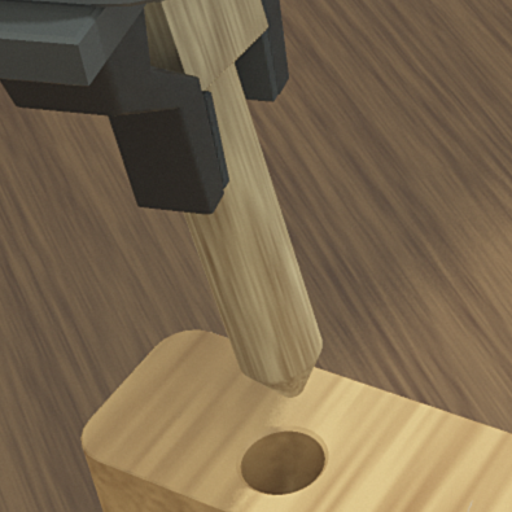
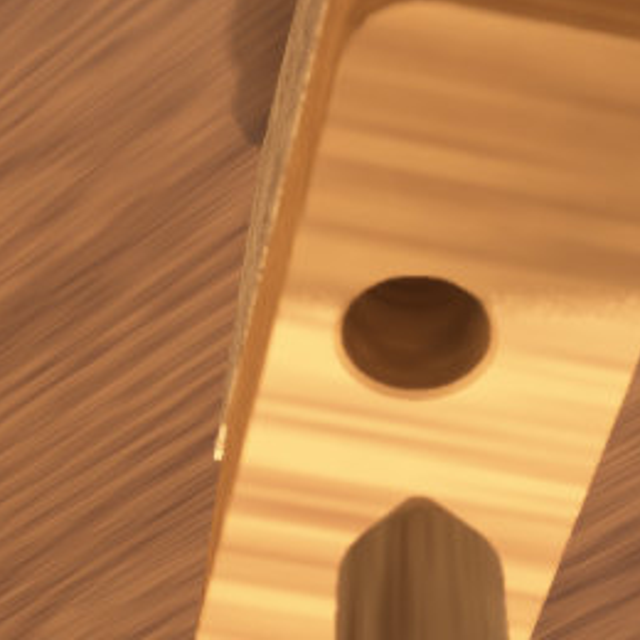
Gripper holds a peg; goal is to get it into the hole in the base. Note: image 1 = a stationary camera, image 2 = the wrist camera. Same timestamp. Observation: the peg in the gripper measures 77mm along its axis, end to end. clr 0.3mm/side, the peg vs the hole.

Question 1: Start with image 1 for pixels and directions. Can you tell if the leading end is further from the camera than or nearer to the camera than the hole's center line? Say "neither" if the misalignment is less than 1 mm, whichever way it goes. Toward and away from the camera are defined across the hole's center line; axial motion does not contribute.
Nearer
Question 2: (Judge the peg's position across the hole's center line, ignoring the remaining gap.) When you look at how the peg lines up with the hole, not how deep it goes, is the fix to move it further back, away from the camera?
Yes
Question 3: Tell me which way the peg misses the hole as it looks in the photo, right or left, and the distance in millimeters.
Right, 3.9 millimeters
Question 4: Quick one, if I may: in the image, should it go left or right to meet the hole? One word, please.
left
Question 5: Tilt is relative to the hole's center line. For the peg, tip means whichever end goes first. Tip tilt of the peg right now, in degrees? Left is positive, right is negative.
-6°
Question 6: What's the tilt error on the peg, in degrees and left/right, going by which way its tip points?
6° right
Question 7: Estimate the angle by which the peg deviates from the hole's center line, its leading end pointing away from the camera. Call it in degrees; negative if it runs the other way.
-4
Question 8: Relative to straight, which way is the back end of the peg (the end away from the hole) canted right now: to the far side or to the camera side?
Far side
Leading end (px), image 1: [293, 390]
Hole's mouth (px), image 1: [282, 459]
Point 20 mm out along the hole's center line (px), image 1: [264, 373]
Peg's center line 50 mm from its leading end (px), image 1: [204, 128]
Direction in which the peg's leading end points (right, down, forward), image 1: [0.22, 0.78, 0.59]
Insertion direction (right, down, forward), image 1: [0.11, 0.76, 0.64]
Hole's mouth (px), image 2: [415, 339]
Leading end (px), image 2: [419, 512]
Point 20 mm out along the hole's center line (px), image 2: [413, 508]
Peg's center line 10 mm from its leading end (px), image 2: [420, 598]
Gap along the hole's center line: 16.6 mm
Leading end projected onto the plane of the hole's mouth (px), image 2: [420, 373]
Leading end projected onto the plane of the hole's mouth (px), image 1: [307, 461]
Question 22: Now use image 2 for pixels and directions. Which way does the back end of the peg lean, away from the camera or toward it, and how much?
Toward the camera, 7 degrees.
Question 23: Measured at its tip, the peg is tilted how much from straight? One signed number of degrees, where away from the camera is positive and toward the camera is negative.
+7°
